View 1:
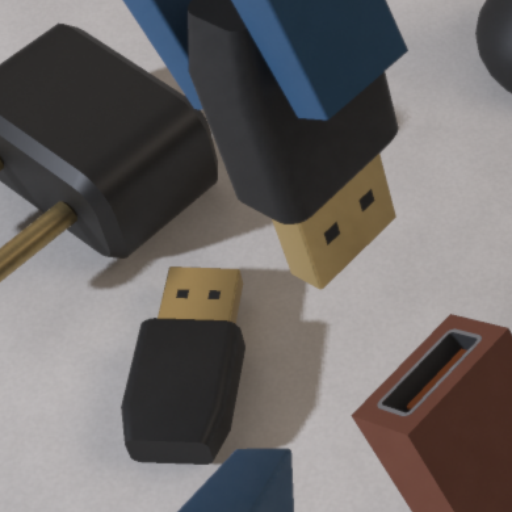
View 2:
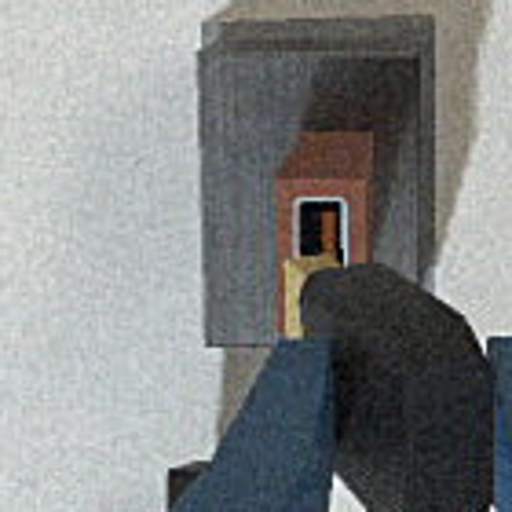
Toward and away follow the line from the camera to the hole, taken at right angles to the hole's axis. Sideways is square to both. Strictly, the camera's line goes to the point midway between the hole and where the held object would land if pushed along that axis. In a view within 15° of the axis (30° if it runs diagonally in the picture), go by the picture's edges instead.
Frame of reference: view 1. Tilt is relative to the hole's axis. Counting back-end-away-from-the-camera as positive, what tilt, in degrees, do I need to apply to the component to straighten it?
20 degrees
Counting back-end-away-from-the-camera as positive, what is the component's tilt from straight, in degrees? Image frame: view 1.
-20 degrees
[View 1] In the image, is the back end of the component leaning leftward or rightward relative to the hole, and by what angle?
Rightward, 9°
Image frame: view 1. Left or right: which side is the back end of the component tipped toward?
Right
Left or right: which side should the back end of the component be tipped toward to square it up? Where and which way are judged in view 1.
Left
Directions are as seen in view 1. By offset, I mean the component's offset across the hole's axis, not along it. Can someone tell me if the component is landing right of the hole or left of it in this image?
It's landing left of it.
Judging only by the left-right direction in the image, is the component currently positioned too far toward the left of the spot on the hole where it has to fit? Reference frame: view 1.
Yes
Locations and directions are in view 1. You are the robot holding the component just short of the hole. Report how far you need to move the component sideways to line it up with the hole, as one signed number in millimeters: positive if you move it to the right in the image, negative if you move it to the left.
+1 mm
